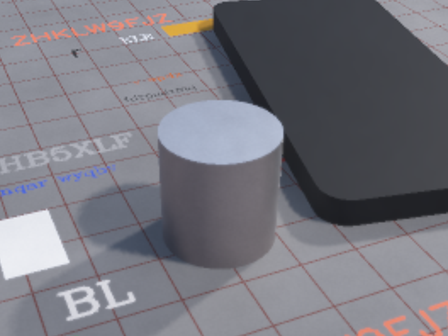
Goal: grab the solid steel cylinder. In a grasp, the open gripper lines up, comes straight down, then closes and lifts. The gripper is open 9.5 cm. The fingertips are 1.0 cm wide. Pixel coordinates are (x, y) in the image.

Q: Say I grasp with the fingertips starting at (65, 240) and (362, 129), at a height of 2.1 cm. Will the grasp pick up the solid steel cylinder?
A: Yes.
